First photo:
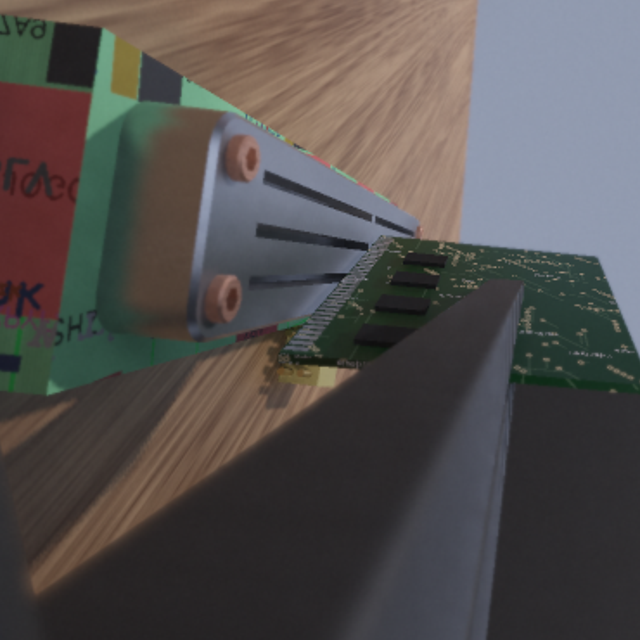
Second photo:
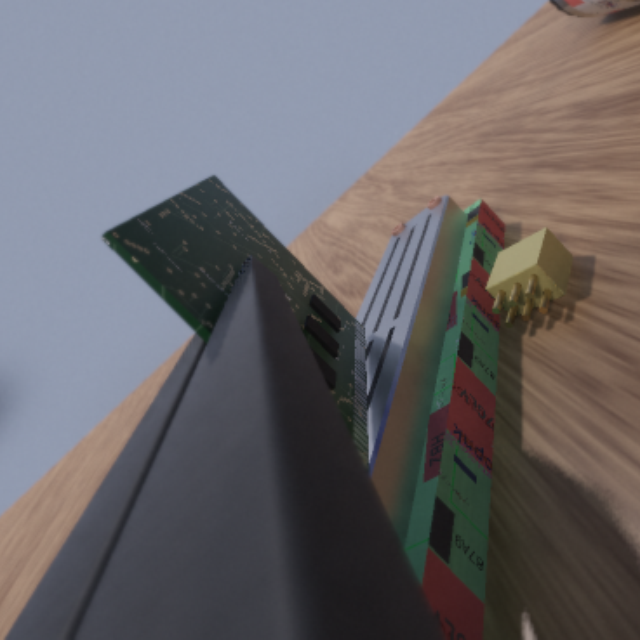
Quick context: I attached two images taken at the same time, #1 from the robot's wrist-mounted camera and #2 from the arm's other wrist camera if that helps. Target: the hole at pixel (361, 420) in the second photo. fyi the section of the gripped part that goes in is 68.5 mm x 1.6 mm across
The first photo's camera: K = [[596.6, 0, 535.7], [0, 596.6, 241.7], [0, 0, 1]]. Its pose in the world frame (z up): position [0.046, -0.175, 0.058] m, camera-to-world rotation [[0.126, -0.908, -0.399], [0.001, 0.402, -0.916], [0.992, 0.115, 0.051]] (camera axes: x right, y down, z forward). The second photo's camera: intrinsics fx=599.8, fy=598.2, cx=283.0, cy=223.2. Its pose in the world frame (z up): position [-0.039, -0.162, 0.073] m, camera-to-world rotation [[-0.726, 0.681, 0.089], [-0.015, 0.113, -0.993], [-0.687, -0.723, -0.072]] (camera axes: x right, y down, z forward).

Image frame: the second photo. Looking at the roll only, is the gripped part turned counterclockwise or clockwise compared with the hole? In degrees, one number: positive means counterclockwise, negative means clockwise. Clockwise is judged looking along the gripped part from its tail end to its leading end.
18.3
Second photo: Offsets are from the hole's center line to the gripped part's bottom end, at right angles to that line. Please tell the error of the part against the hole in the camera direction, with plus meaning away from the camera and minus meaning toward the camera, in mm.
+5 mm
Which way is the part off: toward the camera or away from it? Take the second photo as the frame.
Away from the camera, 5 mm.
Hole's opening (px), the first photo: [323, 278]
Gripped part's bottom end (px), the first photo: [342, 281]
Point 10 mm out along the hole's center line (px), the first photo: [375, 284]
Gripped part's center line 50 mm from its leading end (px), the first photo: [582, 304]
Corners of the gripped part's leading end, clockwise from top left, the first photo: [379, 236], [379, 242], [280, 358], [280, 349]
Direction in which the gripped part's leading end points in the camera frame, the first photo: [-0.99, -0.10, -0.05]
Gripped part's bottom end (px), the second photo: [364, 391]
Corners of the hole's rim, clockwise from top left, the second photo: [389, 331], [395, 327], [317, 566], [308, 570]
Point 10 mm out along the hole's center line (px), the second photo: [328, 386]
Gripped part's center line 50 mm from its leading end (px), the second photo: [197, 223]
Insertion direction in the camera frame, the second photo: [0.69, 0.72, 0.07]
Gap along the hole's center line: 2 mm
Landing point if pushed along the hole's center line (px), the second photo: [370, 398]
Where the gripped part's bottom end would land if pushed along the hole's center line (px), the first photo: [333, 280]
